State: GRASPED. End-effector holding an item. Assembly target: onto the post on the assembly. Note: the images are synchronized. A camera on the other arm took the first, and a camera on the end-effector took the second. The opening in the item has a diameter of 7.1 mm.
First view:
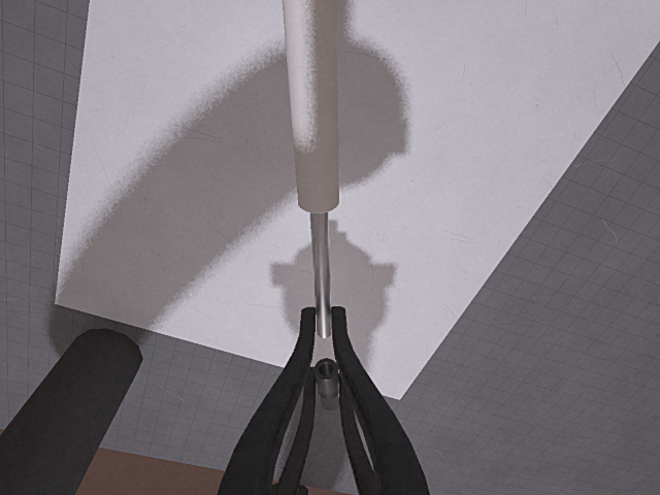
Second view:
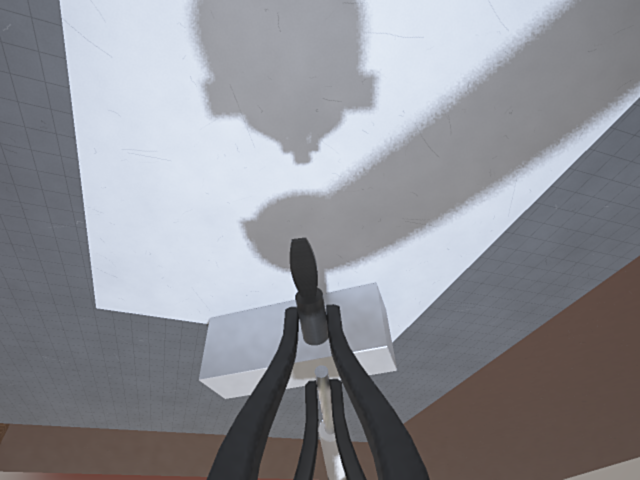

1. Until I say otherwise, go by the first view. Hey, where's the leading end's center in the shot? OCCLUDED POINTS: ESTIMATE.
(326, 368)
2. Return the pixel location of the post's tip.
(324, 332)
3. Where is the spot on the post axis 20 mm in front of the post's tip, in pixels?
(325, 361)
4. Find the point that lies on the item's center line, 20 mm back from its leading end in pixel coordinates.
(328, 386)
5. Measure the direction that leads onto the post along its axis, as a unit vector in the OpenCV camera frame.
[-0.02, -0.81, -0.58]
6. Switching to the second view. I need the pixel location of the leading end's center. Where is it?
(316, 336)
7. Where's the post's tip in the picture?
(321, 371)
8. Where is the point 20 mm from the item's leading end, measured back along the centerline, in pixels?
(309, 300)
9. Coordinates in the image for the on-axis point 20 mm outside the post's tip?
(317, 347)
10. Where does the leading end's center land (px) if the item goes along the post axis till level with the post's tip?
(321, 368)
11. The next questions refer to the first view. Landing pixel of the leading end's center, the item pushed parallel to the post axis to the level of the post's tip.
(324, 330)
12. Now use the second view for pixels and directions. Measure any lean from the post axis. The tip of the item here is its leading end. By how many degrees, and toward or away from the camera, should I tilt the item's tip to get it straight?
11.4 degrees, away from the camera.
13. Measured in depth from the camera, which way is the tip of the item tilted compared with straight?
Toward the camera
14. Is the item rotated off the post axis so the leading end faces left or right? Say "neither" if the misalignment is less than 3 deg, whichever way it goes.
neither
